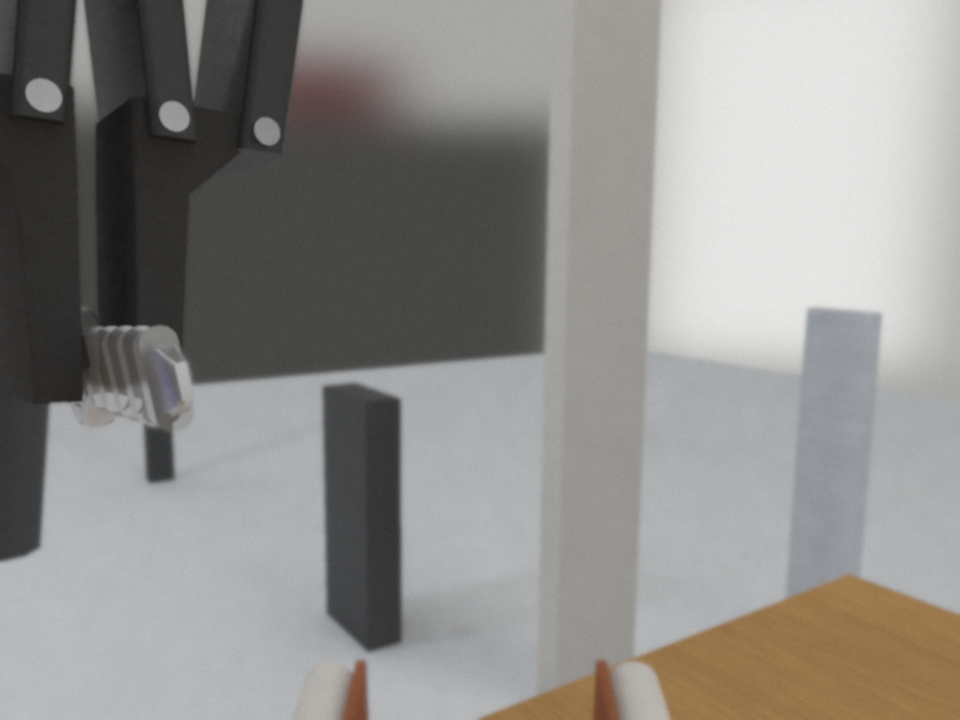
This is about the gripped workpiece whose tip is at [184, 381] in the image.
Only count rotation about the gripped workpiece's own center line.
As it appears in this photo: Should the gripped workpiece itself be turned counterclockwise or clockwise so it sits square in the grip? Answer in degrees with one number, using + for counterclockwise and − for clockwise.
-11

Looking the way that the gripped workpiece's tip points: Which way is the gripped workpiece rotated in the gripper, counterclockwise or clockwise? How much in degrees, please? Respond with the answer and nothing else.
Clockwise, 11°

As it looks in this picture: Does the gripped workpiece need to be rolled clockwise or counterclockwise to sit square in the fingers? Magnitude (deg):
Clockwise, 11°
